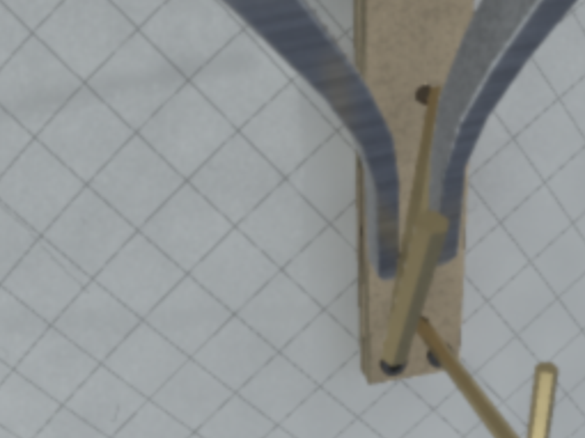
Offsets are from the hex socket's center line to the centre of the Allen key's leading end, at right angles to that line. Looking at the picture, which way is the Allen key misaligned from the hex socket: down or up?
Up
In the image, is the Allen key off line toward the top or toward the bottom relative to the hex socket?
Toward the top
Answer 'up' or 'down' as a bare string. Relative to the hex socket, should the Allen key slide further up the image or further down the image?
down
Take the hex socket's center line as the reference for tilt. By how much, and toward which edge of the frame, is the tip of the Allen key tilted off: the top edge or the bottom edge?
30° toward the top edge
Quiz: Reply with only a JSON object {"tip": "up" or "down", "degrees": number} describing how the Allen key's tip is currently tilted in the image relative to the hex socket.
{"tip": "up", "degrees": 30}
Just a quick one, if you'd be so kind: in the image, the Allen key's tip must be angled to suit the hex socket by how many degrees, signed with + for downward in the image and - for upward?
+30°
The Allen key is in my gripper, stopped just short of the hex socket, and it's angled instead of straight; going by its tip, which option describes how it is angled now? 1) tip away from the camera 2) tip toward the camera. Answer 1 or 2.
1
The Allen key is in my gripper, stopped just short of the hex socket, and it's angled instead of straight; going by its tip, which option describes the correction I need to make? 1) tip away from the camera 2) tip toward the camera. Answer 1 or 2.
2
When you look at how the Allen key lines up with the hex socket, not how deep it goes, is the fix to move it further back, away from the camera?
Yes
